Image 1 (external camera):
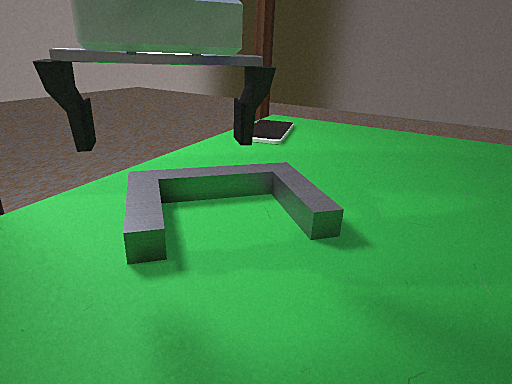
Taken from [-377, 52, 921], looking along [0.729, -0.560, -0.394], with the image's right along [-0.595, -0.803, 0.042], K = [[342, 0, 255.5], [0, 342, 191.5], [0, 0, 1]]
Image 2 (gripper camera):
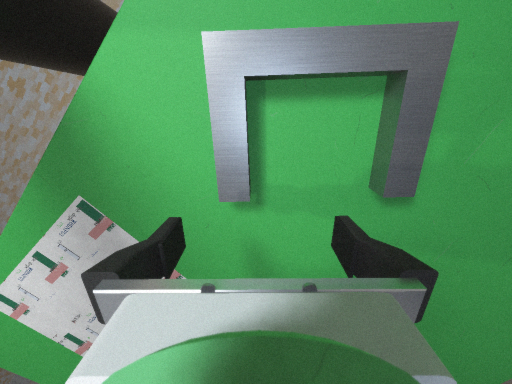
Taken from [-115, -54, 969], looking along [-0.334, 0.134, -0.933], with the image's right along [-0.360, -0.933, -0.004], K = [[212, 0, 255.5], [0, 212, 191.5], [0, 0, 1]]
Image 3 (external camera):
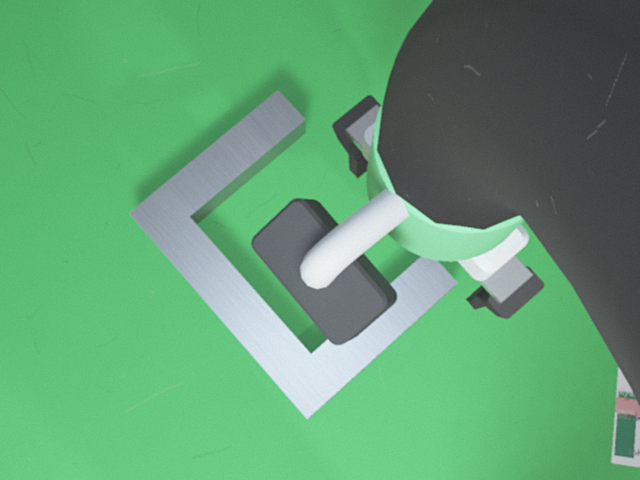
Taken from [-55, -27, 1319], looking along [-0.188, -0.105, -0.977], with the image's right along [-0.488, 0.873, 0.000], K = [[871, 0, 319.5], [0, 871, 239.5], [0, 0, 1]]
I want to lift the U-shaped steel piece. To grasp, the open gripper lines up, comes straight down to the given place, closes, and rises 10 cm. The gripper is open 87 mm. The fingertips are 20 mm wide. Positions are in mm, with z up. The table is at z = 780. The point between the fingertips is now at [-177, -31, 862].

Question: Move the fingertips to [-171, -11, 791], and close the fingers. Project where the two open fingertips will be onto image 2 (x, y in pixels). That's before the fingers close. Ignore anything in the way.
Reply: [186, 191] and [283, 190]

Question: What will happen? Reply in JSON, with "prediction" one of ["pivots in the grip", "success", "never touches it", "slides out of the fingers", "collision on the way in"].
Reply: {"prediction": "pivots in the grip"}

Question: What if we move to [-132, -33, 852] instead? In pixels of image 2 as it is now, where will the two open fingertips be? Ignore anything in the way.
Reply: [156, 154] and [311, 153]

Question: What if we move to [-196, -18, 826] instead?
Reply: [196, 231] and [307, 230]

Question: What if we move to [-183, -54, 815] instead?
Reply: [232, 196] and [343, 195]

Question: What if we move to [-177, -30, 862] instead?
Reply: [183, 232] and [331, 231]
